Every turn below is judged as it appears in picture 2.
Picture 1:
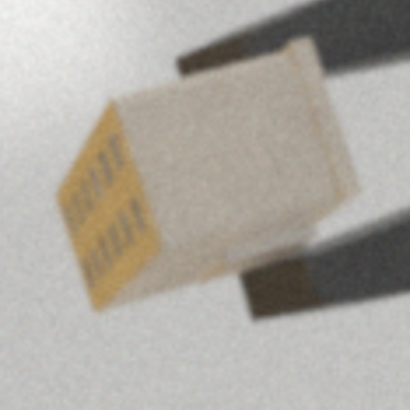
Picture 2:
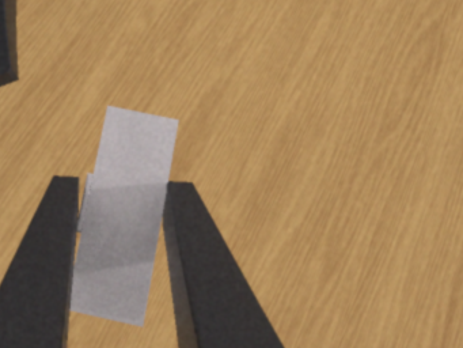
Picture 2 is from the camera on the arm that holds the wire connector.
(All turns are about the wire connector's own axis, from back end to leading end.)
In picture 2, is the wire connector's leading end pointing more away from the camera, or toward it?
Away

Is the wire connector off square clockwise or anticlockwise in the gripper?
Clockwise
